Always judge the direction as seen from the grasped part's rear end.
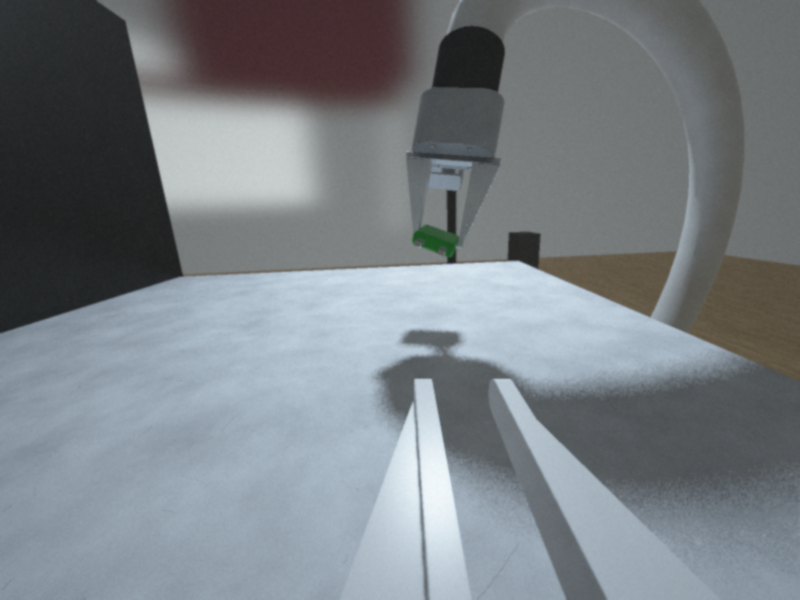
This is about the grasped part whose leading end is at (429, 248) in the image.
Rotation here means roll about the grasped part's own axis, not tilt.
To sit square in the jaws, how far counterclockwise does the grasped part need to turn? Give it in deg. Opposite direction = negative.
-13
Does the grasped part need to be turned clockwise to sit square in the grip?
yes
